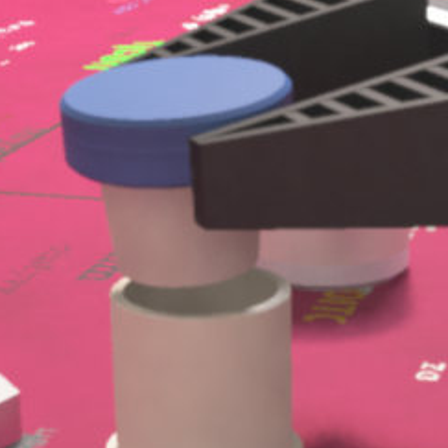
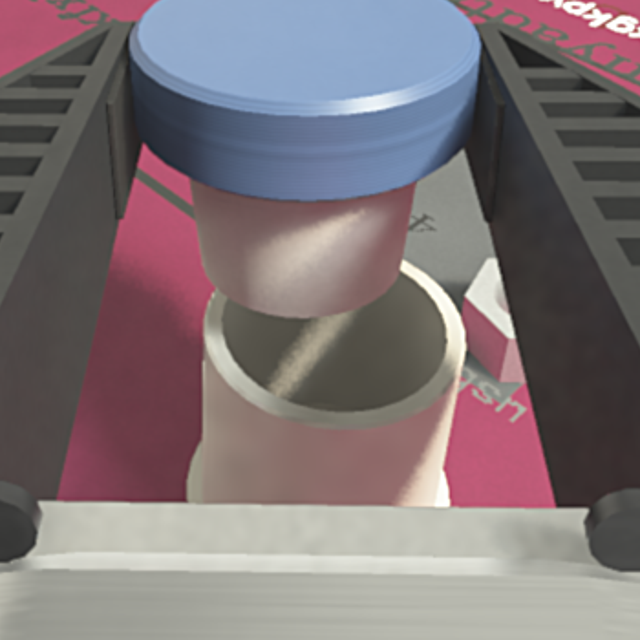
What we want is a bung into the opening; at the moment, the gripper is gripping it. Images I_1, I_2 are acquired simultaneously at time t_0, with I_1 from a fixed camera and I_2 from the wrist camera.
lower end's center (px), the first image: (187, 259)
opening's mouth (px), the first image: (200, 288)
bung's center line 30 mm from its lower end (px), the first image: (174, 92)
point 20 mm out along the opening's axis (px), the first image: (197, 180)
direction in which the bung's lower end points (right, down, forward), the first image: [0.09, 0.90, 0.43]
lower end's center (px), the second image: (301, 252)
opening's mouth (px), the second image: (334, 323)
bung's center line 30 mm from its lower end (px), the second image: (304, 34)
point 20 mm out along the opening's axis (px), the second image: (347, 196)
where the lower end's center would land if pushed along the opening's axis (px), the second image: (298, 297)
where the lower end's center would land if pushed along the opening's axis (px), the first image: (188, 299)
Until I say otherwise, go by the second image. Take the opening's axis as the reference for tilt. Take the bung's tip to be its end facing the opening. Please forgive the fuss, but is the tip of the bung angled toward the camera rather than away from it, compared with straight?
Yes
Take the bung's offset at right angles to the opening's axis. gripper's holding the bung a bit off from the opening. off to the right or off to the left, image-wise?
to the left
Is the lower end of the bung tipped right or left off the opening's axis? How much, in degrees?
right, 3 degrees
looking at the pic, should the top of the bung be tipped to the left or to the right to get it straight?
right
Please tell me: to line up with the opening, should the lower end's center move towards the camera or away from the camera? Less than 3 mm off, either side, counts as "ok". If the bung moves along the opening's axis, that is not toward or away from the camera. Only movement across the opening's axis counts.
towards
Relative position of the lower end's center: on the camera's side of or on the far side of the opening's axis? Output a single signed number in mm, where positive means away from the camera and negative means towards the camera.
4
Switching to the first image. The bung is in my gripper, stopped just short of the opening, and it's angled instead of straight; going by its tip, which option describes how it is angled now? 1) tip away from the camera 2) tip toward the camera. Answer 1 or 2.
1
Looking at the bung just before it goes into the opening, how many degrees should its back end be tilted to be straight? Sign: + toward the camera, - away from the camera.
-4°
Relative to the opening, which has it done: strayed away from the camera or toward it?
toward
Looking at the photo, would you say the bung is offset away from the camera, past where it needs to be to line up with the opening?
No
